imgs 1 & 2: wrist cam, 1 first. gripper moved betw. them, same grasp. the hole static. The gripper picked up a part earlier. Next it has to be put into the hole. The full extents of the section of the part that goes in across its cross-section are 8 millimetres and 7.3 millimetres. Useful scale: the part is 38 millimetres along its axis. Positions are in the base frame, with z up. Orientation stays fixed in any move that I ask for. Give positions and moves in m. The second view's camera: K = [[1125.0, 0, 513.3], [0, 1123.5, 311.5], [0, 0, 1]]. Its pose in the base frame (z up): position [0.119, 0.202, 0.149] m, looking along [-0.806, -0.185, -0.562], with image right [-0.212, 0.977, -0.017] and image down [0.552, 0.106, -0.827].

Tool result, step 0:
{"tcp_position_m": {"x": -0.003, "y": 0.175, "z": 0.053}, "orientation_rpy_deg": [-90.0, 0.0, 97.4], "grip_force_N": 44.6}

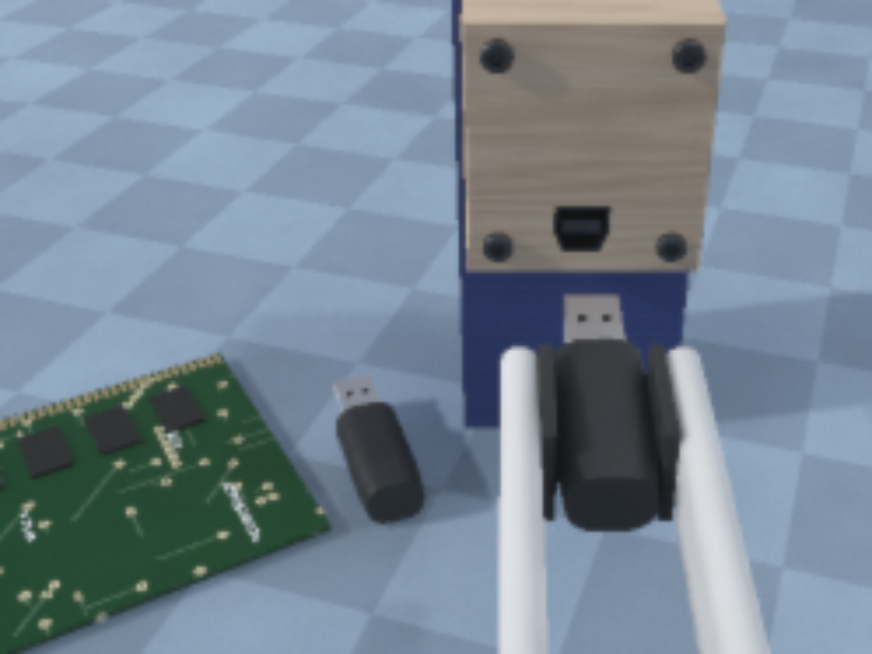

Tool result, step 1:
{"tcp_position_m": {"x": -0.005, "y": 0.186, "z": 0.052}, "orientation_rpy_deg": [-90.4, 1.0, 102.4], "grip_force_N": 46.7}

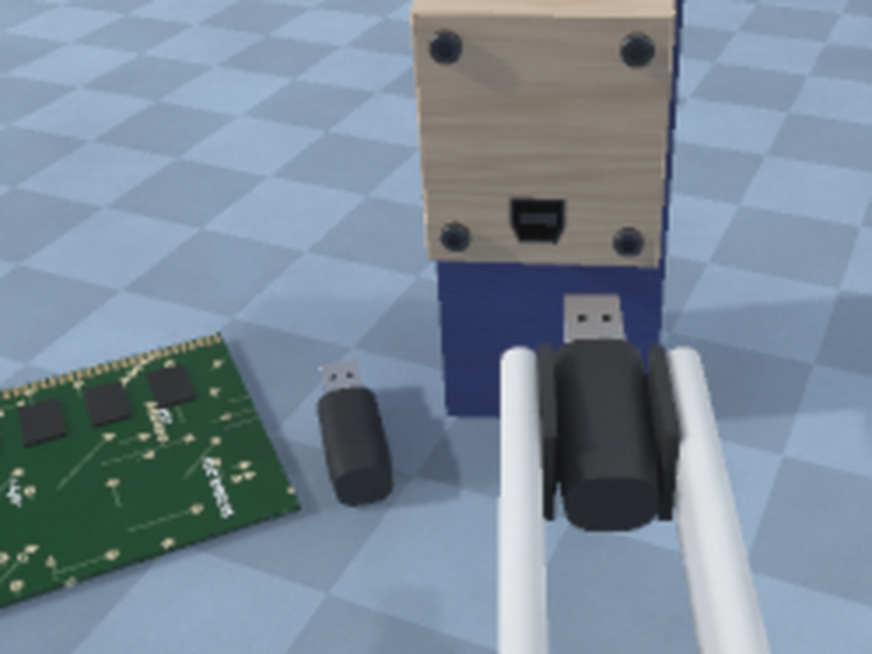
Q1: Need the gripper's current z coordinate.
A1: 0.052 m
